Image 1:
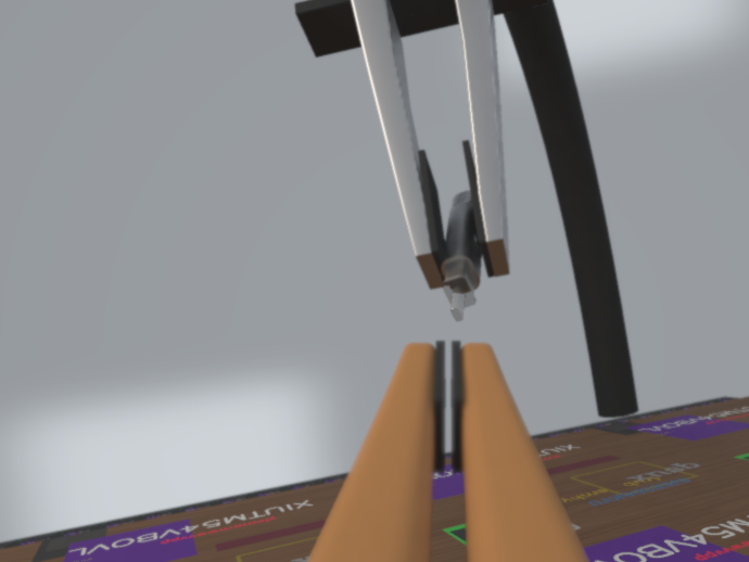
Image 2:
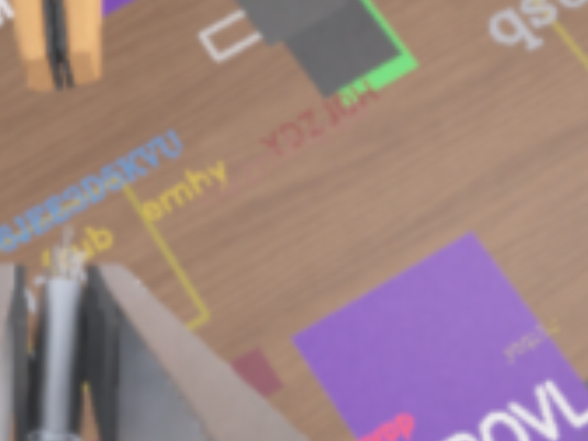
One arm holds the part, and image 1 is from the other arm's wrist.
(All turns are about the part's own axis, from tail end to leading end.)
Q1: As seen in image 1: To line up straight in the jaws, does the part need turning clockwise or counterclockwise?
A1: clockwise
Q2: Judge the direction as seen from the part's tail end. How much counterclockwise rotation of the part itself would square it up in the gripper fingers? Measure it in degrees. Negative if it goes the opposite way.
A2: +11
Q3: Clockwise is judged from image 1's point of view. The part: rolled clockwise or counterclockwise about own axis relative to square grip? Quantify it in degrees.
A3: counterclockwise, 11 degrees
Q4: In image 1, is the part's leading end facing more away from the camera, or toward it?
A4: toward
